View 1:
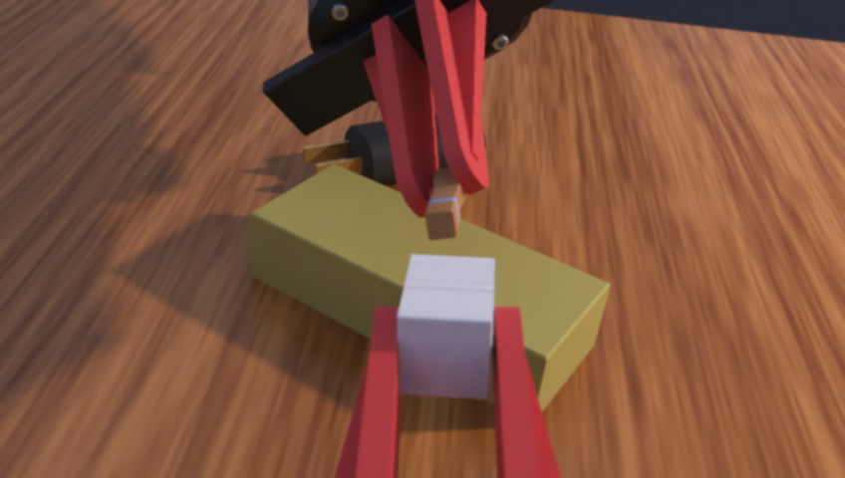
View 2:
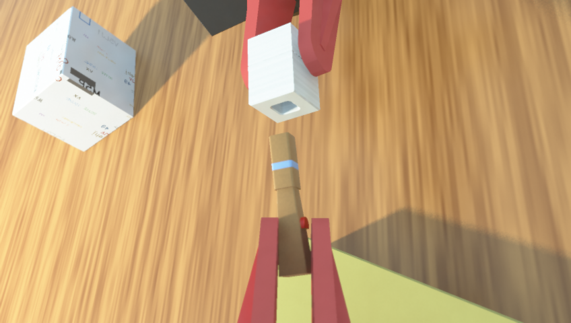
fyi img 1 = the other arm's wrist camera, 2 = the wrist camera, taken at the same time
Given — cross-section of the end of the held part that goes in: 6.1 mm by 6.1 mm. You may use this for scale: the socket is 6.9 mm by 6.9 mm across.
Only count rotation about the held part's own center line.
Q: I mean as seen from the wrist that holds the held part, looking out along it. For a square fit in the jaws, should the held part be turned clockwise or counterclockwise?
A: clockwise

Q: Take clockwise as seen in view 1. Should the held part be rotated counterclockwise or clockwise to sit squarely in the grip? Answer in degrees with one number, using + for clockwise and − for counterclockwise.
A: -20

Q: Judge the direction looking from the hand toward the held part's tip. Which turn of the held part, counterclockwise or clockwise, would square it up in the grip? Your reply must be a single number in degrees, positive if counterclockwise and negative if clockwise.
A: -20
